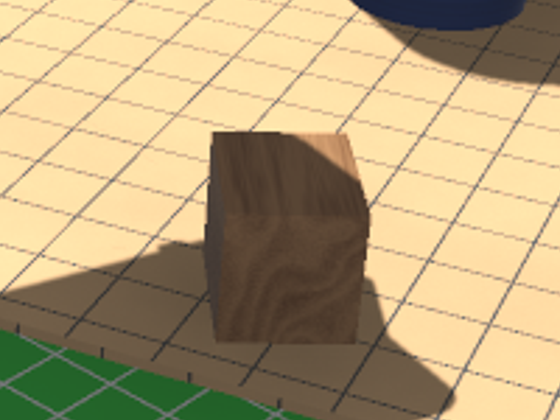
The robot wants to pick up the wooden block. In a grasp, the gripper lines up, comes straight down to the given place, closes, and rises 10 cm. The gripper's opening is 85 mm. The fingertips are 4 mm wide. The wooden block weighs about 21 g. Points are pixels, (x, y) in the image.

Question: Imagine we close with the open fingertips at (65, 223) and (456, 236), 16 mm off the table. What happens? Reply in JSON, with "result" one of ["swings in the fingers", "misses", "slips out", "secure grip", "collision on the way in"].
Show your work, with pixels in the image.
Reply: Way in: clear.
The fingers overlap it by 16 mm from their tips.
Width at the pads: 29 mm
Once gripped, the pads press on it head-on.
Weight: about 21 g
Center of mass: (282, 236), 2 mm horizontally from the middle of where it's gripped
The pads can hold that.
Answer: {"result": "secure grip"}
